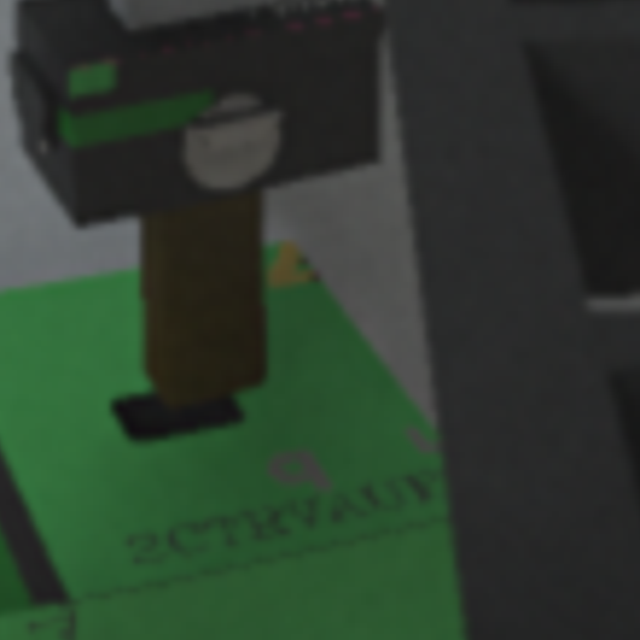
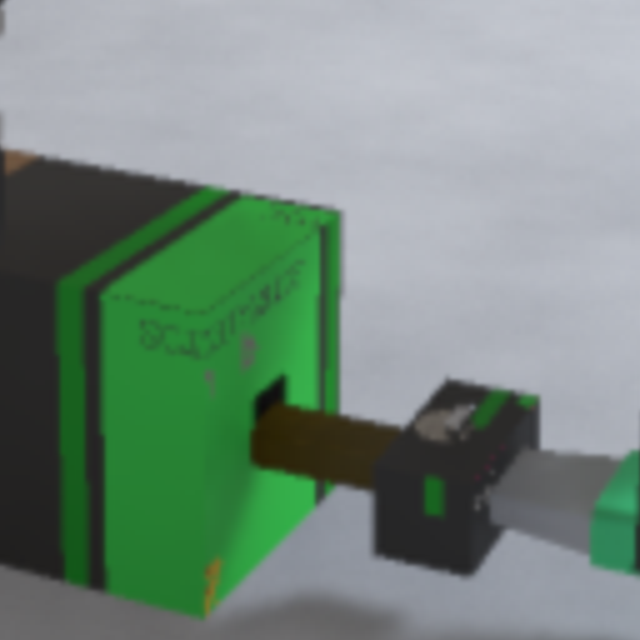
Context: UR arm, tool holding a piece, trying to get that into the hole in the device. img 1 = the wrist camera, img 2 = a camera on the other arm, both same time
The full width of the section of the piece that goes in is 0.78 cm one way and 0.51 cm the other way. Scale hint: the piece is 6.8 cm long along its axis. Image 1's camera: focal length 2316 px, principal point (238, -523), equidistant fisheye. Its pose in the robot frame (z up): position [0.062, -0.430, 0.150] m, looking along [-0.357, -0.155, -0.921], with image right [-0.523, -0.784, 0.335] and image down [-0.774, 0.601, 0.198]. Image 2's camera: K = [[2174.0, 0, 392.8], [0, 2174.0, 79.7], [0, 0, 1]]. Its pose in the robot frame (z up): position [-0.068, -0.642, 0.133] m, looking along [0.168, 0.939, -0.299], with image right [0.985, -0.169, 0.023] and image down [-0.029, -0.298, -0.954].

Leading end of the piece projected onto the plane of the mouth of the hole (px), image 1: (205, 388)
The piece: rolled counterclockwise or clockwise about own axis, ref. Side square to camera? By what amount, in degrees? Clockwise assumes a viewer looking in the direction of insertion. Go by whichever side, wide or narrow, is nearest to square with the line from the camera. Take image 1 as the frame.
21.1 degrees counterclockwise
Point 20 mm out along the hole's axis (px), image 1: (173, 165)
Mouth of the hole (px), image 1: (177, 411)
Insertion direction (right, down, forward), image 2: [-0.91, -0.14, 0.38]
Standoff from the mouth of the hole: 0.8 mm
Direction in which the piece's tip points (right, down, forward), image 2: [-0.92, -0.13, 0.37]
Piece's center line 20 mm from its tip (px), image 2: (424, 467)
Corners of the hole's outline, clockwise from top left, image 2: (252, 398), (286, 369), (286, 415), (252, 446)
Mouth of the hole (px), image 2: (269, 407)
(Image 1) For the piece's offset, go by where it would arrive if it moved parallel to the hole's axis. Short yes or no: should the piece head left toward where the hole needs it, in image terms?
Yes
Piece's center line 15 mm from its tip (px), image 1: (201, 200)
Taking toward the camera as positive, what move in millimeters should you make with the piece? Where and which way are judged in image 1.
2.8 mm
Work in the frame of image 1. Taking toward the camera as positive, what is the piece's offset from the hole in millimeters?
-2.8 mm
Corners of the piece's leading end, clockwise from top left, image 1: (141, 372), (242, 348), (270, 385), (166, 411)
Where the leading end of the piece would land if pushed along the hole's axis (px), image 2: (258, 432)
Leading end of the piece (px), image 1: (205, 379)
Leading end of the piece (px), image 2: (264, 433)
